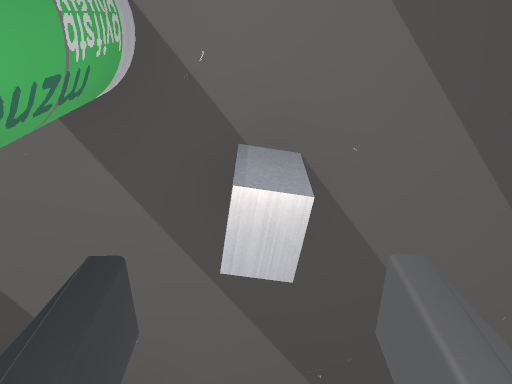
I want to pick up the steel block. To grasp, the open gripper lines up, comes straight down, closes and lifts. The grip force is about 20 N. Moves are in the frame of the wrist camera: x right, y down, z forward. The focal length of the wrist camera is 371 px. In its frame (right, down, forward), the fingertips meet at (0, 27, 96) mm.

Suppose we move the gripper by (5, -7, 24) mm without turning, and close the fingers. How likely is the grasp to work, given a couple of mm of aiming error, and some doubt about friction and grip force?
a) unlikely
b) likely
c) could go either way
a

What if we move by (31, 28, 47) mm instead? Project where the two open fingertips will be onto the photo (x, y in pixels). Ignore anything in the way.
(255, 335) and (421, 334)

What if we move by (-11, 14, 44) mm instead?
(142, 300) and (311, 300)
